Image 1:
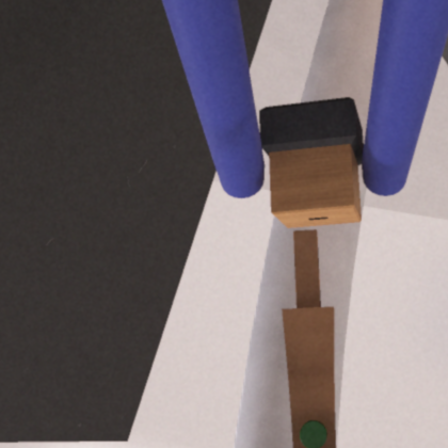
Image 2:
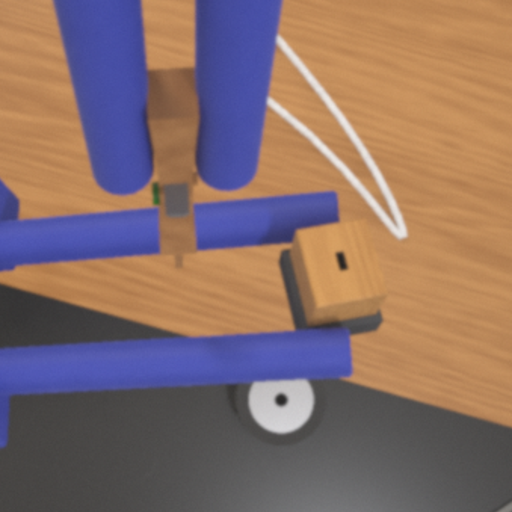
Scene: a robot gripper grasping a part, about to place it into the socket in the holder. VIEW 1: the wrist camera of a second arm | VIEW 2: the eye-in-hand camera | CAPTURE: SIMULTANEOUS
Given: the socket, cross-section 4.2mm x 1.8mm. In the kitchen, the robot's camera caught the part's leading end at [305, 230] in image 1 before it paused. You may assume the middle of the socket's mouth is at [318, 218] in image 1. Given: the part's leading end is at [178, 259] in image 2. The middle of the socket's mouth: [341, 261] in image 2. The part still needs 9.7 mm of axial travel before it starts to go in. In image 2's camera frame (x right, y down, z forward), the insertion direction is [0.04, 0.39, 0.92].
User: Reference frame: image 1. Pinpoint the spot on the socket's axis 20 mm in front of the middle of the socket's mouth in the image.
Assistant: [323, 310]
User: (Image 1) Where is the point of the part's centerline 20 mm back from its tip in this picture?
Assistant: [311, 357]
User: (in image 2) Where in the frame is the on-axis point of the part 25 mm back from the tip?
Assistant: [176, 207]
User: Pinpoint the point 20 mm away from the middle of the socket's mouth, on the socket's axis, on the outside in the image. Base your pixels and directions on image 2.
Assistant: [358, 222]
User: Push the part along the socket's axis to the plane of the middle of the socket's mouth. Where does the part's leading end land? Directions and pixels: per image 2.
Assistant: [179, 276]
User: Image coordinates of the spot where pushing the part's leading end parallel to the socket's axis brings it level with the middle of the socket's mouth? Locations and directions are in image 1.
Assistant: [302, 173]
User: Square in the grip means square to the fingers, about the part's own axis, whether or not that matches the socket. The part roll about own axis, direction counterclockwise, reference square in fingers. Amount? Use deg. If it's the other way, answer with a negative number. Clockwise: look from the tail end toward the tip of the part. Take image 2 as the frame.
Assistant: 1
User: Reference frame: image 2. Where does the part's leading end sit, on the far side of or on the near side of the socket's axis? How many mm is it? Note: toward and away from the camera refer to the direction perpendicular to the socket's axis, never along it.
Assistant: 10.6 mm to the near side
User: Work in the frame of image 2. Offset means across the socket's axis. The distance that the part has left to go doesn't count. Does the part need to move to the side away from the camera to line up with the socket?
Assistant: Yes
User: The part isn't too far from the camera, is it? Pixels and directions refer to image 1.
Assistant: No, it isn't.
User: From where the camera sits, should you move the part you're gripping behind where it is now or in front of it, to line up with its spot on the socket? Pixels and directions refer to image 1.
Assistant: Behind
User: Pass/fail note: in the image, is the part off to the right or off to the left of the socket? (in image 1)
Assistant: Off to the left
